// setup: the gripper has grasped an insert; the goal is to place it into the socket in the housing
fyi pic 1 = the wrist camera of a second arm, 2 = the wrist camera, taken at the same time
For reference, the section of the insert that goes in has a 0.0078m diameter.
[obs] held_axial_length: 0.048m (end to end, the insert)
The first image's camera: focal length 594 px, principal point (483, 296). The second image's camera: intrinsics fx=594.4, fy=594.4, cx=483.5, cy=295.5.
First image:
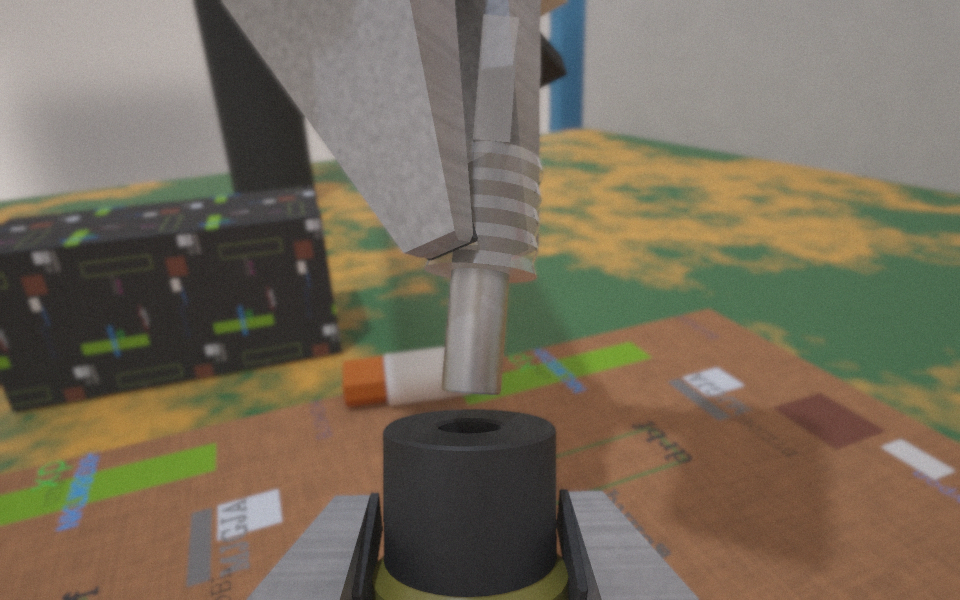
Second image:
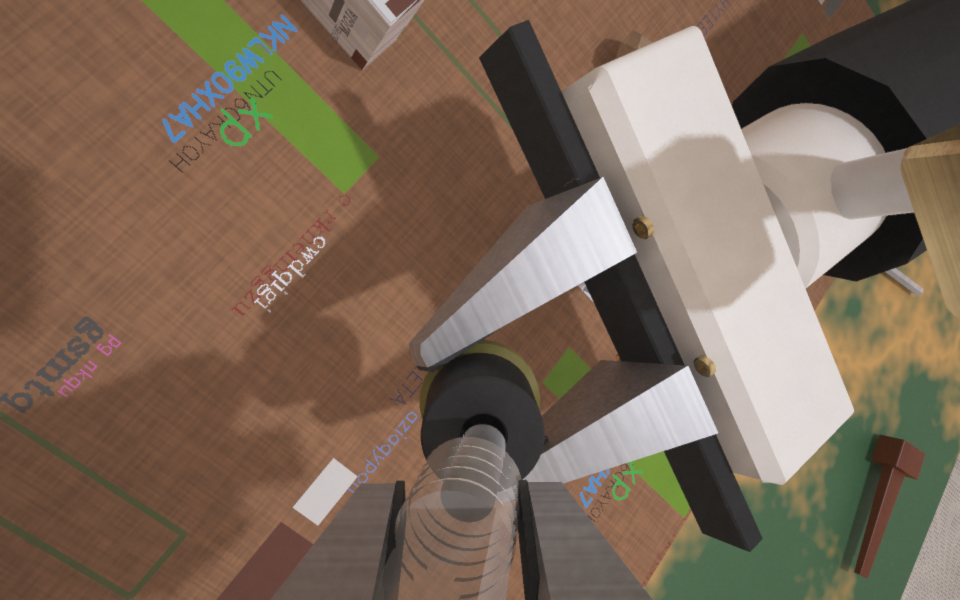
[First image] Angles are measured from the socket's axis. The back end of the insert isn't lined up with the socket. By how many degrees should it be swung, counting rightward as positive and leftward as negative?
-5°

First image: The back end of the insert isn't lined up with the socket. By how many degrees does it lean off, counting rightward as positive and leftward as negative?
+5°

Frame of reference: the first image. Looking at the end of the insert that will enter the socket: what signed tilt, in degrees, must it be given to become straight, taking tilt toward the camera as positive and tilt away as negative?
-7°
